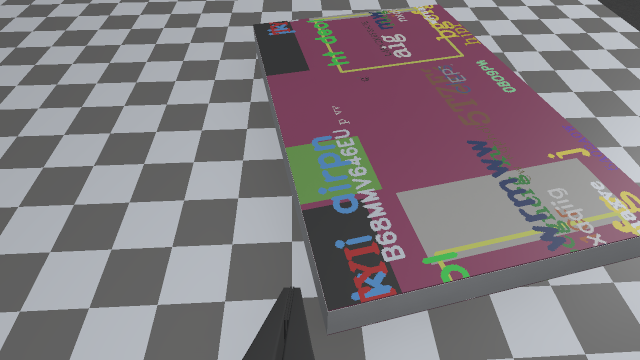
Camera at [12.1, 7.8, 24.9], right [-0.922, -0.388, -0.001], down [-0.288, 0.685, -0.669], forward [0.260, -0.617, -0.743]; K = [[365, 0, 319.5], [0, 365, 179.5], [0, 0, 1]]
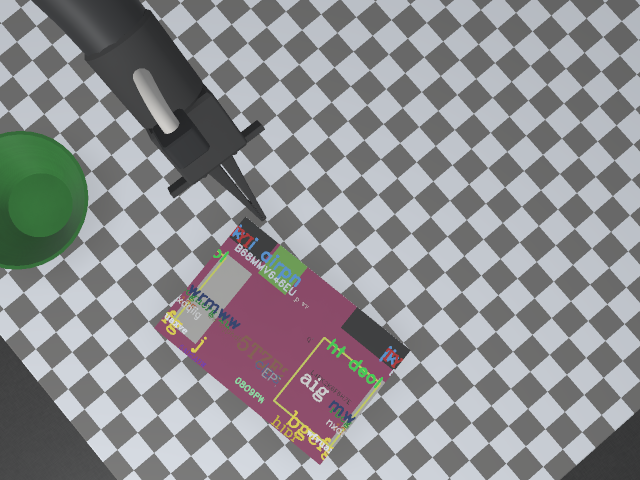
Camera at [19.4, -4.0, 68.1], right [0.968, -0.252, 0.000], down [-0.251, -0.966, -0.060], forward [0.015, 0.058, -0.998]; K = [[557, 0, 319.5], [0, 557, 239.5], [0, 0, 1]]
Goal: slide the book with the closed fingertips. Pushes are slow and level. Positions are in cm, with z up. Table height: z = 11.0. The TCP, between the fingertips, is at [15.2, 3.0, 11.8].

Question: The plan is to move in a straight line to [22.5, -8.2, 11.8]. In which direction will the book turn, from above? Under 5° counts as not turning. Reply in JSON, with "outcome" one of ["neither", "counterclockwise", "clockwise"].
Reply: {"outcome": "neither"}

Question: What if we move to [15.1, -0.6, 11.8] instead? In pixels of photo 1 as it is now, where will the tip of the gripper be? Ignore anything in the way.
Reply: [331, 228]

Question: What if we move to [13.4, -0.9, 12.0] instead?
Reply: [371, 234]

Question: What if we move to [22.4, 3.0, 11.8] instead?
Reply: [139, 237]

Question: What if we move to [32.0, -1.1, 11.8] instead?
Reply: [54, 124]
